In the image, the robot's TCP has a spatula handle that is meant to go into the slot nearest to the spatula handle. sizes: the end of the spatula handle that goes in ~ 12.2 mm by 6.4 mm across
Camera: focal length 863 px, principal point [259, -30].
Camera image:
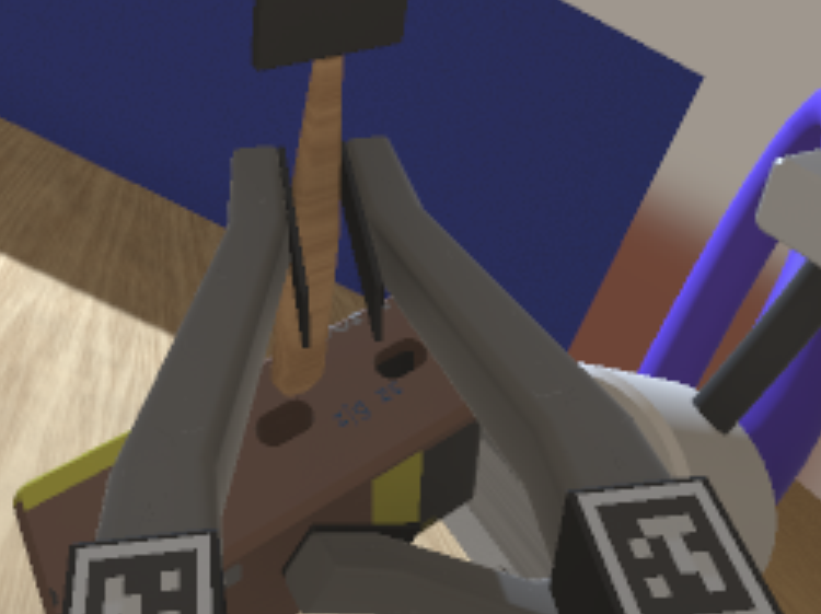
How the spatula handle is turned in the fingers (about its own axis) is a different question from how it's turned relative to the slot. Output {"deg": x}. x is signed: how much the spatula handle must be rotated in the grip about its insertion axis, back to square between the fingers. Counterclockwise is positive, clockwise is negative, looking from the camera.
{"deg": -21}
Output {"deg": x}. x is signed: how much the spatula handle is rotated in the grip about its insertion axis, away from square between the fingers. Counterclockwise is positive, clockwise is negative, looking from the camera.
{"deg": 21}
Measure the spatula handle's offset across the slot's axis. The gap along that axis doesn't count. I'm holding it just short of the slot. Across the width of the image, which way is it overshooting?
To the right.
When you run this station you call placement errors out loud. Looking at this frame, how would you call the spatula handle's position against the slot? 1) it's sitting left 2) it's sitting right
2
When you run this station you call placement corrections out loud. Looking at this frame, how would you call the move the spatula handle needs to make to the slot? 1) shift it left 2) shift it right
1
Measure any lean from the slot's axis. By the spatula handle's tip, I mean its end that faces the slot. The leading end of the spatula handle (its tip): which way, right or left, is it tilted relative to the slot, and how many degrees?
Left, 6°
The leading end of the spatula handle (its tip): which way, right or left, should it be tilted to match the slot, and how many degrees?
Right, 6°
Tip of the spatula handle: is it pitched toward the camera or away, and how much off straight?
Toward, 4°
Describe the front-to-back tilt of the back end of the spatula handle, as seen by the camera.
Leaning away from the camera
